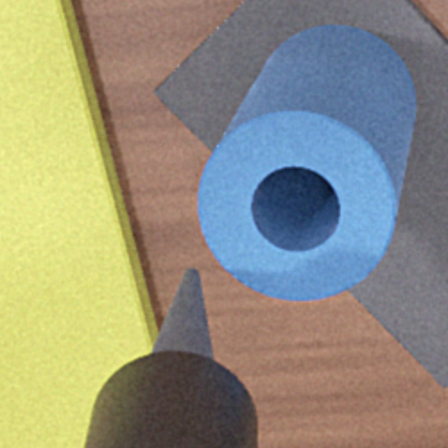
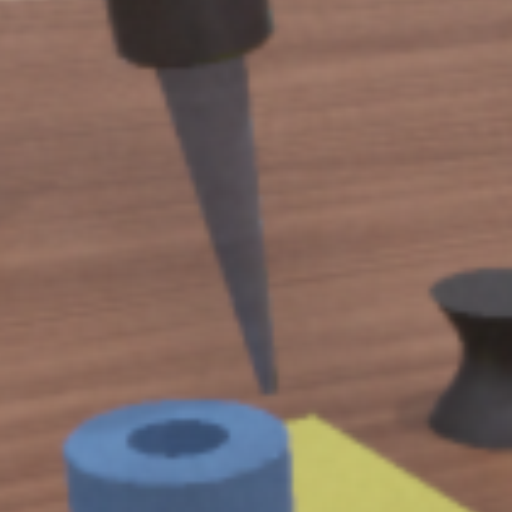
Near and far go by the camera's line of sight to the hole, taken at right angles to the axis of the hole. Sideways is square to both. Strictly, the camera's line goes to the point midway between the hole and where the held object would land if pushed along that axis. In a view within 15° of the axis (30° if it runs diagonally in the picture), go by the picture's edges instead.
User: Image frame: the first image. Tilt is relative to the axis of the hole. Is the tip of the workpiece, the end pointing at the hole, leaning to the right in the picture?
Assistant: No

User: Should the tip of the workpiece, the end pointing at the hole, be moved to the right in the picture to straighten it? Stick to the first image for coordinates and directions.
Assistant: Yes

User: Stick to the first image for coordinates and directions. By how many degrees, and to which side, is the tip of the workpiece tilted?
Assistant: 8° to the left

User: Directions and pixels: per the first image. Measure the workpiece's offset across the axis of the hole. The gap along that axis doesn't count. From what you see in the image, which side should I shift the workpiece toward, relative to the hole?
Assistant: The right

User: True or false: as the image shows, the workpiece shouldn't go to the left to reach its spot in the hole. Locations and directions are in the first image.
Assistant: True

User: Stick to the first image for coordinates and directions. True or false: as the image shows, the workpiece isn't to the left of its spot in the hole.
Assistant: False

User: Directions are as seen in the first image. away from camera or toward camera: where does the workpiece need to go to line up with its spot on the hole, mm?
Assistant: toward camera, 14 mm

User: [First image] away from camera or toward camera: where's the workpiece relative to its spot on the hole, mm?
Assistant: away from camera, 14 mm
